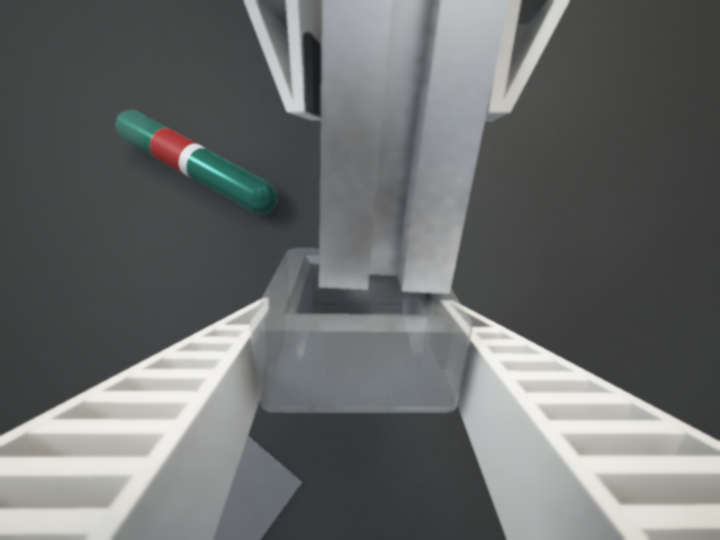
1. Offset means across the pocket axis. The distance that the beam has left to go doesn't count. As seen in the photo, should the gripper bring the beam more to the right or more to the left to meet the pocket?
It should bring it more to the left.
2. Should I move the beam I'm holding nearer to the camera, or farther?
I should move it nearer.
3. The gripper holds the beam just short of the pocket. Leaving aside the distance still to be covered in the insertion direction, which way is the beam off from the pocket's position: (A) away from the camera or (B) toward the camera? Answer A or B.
A
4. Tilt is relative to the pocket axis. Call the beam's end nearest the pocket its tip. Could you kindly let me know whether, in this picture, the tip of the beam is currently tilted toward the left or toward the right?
The tip is tilted toward the left.
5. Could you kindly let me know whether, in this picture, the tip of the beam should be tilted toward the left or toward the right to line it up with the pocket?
The tip should be tilted toward the right.
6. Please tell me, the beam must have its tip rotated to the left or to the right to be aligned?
To the right.
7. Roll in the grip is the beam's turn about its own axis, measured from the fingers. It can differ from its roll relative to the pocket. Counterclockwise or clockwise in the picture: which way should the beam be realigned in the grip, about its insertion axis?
clockwise
